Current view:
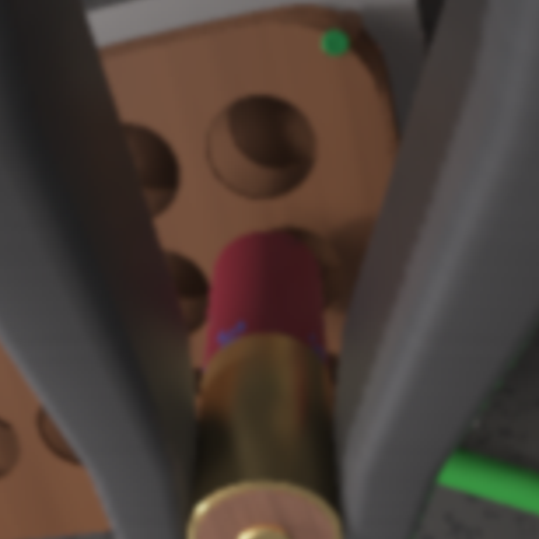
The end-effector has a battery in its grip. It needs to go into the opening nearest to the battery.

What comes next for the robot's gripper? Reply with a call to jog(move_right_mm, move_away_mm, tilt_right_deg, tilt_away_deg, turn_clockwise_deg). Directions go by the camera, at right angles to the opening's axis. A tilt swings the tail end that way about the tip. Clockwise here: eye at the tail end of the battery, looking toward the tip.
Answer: jog(3.8, 1.0, -10, -5, 0)
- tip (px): (266, 276)
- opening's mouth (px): (290, 276)
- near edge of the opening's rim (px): (307, 229)
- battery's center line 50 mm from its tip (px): (265, 462)
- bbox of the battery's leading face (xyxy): [213, 229, 320, 321]
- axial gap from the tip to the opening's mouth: 7 mm
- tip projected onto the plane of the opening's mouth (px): (271, 264)
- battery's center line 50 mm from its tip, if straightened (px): (211, 414)
